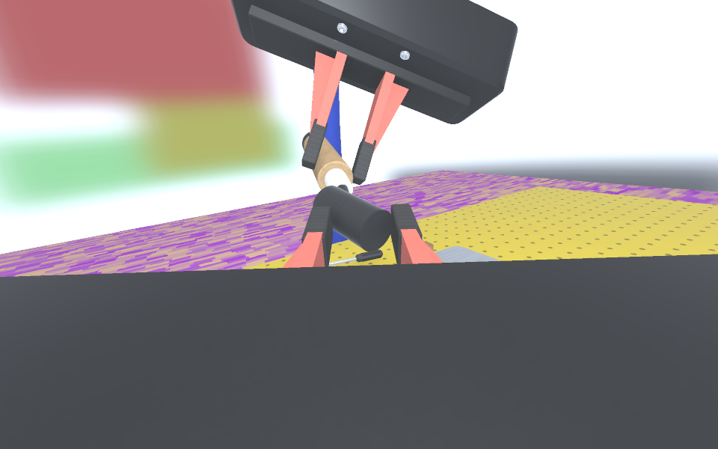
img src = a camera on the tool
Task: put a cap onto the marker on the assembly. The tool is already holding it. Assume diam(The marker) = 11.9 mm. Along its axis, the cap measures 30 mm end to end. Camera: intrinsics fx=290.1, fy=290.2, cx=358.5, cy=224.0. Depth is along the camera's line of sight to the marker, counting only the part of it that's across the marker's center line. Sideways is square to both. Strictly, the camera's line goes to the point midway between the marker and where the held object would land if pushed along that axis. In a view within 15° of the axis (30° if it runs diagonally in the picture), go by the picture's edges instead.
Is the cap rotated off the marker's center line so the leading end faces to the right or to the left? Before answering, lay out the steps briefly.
Leading end at (328, 203)
30 mm back along its center line: (376, 230)
If it were straight, that would be at (343, 237)
The difference has a component of 32.9 px to the right
At about 2.85 px/mm, that's 32.9 / 2.85 = 11.5 mm
Its tail end leans asin(11.5 / 30) = 23° that way, so its leading end points to the left
Final answer: Left
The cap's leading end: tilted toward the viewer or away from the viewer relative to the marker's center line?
Toward
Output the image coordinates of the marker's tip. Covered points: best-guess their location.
(347, 198)
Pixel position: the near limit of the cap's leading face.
(322, 188)
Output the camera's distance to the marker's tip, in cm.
13.0 cm
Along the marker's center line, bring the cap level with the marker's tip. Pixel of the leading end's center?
(327, 200)
